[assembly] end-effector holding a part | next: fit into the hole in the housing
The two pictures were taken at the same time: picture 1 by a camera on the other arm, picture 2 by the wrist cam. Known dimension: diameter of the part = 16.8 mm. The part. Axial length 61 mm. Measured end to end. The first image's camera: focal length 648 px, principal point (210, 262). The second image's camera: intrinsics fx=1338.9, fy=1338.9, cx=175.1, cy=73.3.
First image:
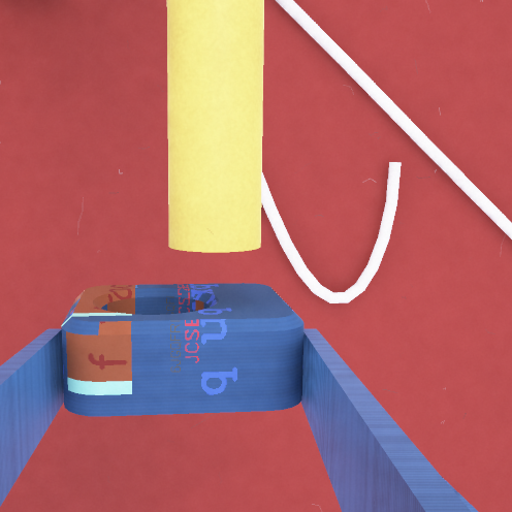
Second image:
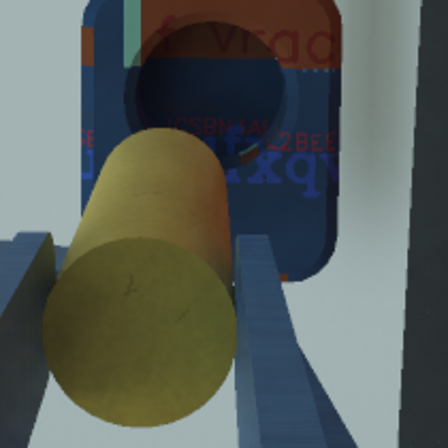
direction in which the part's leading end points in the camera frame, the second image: [0.02, -0.11, 0.99]
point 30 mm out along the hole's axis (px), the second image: (212, 132)
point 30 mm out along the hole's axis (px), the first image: (154, 142)
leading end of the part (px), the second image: (162, 191)
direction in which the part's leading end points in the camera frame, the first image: [0.00, 0.99, 0.16]

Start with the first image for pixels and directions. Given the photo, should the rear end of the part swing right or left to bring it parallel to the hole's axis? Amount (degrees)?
0 degrees

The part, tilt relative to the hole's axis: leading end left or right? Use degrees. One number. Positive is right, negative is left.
0
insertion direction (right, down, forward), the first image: [0.00, 0.99, 0.16]
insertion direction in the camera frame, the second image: [0.02, -0.11, 0.99]
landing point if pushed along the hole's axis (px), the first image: (214, 306)
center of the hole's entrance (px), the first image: (156, 300)
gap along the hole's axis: 11 mm
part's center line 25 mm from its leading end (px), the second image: (155, 236)
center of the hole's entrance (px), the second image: (211, 98)
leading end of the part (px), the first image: (214, 246)

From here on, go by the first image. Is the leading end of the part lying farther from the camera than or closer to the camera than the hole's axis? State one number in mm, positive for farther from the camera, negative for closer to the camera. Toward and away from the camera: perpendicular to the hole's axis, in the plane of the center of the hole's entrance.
-6
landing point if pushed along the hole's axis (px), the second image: (165, 175)
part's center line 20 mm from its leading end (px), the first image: (215, 134)
